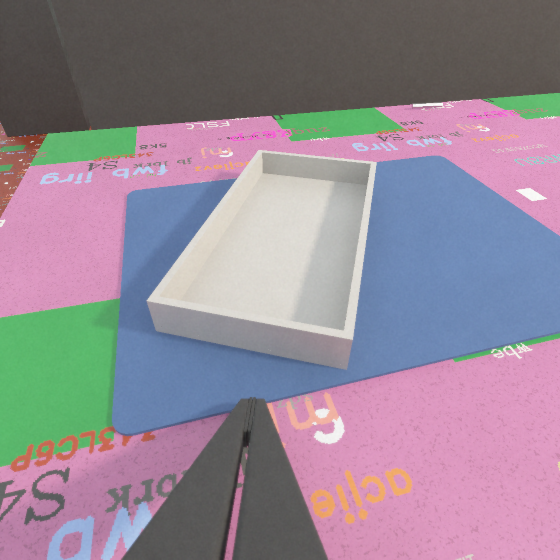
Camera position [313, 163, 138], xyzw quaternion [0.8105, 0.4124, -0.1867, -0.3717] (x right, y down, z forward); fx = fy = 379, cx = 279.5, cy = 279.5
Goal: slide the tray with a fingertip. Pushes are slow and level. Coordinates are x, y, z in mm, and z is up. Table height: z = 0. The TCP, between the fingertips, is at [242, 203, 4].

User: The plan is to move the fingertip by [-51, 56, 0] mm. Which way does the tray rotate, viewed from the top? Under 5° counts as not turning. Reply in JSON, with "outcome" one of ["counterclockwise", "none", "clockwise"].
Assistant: {"outcome": "none"}
